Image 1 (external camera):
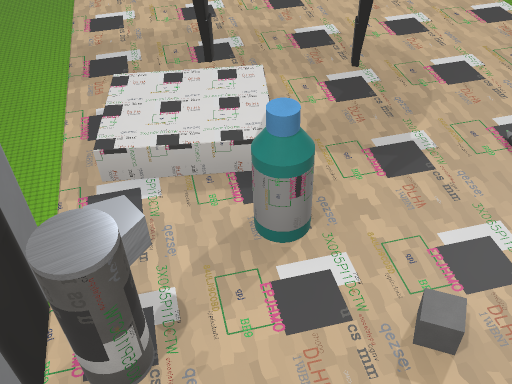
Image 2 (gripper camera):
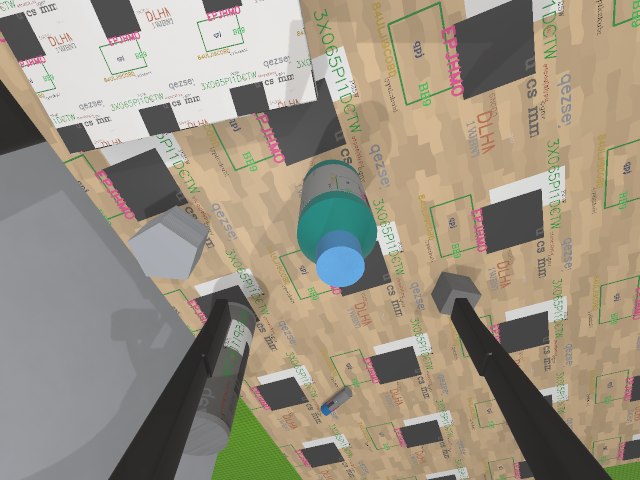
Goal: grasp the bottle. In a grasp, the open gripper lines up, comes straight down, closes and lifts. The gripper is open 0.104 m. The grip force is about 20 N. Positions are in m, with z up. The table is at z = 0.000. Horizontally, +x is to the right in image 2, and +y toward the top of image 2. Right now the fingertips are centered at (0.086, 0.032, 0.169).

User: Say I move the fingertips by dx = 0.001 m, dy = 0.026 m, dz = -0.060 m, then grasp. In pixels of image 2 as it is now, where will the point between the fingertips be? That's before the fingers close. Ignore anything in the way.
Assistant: (337, 207)

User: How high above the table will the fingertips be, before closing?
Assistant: 0.109 m

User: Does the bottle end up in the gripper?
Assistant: No
